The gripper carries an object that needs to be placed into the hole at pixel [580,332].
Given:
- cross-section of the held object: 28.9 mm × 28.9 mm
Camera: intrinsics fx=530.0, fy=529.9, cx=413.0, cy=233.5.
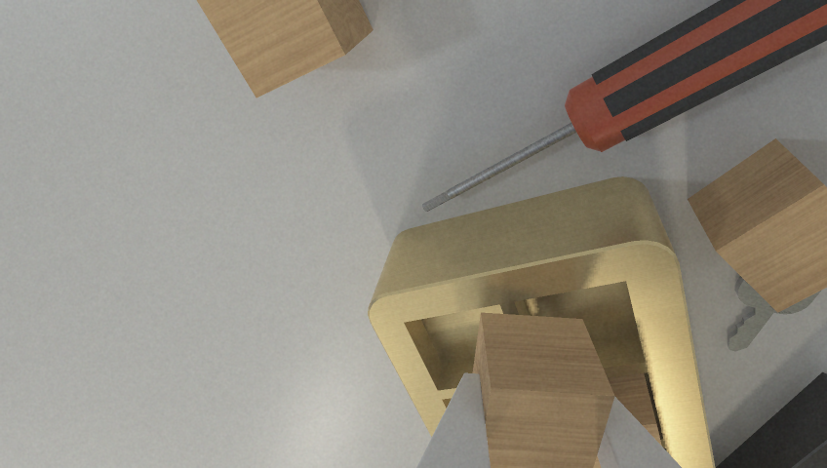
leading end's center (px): (524, 355)
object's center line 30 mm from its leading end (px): (542, 435)
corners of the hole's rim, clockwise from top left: (514, 301), (626, 280), (645, 362), (541, 376)
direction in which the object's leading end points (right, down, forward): [0.03, -0.45, 0.89]
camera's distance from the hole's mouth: 16.7 cm
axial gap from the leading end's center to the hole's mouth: 0.007 m
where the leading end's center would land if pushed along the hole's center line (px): (524, 340)
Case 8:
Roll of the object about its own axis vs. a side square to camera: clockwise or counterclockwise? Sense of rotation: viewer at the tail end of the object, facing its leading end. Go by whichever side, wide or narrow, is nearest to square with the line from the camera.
clockwise
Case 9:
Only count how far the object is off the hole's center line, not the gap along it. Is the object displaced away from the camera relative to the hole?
Yes
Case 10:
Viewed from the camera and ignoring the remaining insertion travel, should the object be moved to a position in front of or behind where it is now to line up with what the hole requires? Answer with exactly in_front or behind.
in_front
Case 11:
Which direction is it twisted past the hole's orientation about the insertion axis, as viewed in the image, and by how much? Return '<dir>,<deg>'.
clockwise,24.1
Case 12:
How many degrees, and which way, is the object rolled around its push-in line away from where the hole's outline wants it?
24.1° clockwise.
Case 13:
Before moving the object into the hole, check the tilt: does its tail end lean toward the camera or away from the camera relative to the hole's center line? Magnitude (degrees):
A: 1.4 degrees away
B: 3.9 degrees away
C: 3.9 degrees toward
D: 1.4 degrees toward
C
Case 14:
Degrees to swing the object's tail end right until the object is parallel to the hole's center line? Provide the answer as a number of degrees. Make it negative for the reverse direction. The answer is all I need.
-8.8
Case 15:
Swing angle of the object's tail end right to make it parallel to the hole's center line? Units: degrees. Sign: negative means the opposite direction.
-8.8
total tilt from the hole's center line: 9.6 degrees
